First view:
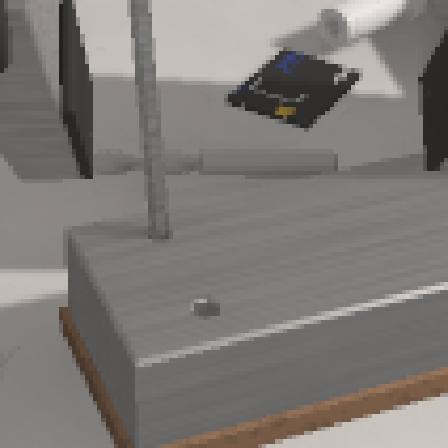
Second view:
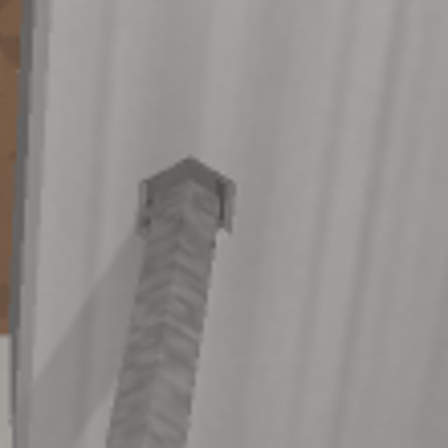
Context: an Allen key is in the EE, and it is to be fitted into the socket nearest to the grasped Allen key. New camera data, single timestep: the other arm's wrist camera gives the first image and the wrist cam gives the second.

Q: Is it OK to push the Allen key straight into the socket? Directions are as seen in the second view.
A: No. Swing the Allen key's rear end 9° right, pivoting on its tip. Then slide it straight in.
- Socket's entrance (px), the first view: (159, 233)
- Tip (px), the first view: (159, 231)
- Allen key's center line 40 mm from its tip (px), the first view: (141, 29)
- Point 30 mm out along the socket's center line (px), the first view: (159, 94)
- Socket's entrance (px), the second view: (185, 209)
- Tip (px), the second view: (186, 212)
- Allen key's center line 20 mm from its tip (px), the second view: (153, 406)
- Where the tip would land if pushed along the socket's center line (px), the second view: (186, 209)
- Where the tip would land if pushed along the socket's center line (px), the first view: (159, 233)
